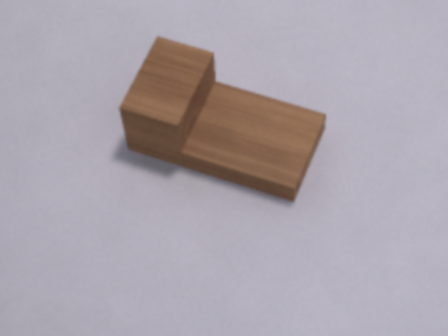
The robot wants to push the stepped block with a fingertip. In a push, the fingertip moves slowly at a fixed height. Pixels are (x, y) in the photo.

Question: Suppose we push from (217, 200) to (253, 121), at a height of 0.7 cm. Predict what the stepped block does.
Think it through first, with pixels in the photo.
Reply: In the photo, it goes mostly up.
The center of mass is at (204, 117). Projected to the push's height, it's at (205, 125).
The push's line passes right of the center of mass.
Pushing up, right of the center of mass, turns it counterclockwise.
Answer: It slides, and turns counterclockwise by about 45° (seen from above).
